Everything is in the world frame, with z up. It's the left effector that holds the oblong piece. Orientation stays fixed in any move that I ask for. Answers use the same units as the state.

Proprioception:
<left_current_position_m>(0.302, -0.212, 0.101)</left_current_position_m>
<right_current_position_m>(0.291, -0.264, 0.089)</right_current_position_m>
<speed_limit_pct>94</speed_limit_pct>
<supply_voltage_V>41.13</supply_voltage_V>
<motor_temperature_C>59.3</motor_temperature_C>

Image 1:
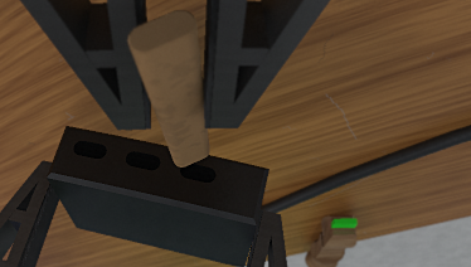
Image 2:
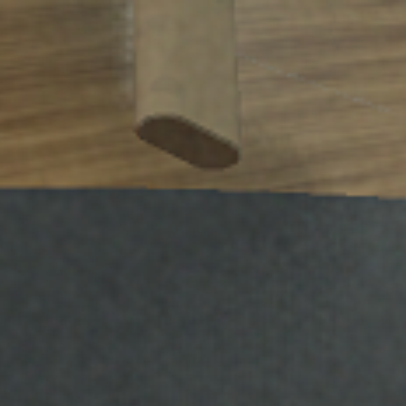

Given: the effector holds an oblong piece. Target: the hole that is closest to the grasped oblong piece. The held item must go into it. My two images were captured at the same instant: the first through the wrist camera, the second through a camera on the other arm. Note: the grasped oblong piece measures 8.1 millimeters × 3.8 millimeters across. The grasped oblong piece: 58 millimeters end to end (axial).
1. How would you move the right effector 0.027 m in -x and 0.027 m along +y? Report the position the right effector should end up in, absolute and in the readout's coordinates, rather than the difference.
(0.264, -0.237, 0.089)
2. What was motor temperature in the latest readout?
59.3 C
